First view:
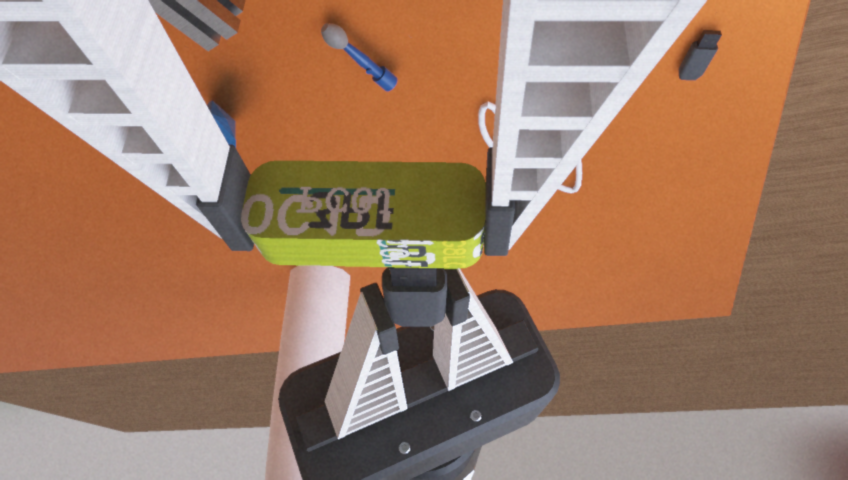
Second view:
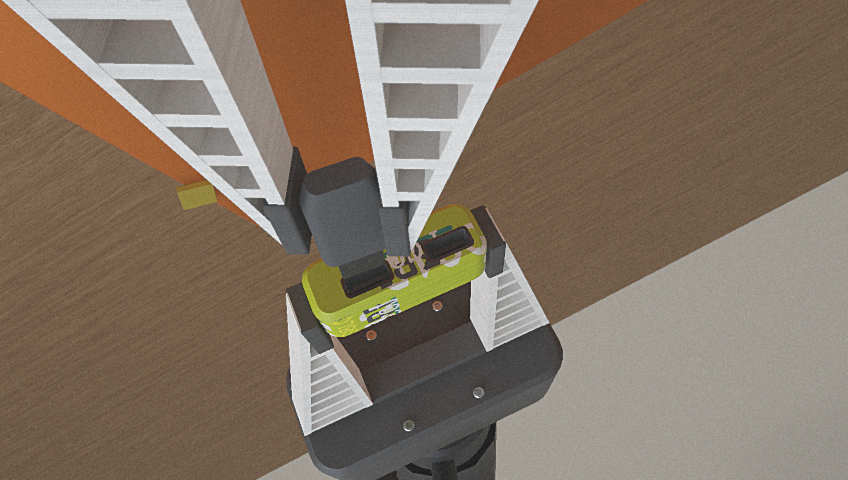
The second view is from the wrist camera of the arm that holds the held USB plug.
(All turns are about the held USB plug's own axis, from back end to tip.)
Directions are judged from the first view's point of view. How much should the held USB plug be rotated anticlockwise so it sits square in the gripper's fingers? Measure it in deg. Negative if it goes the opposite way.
24

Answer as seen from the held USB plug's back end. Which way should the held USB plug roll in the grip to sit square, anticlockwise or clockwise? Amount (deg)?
24 degrees clockwise
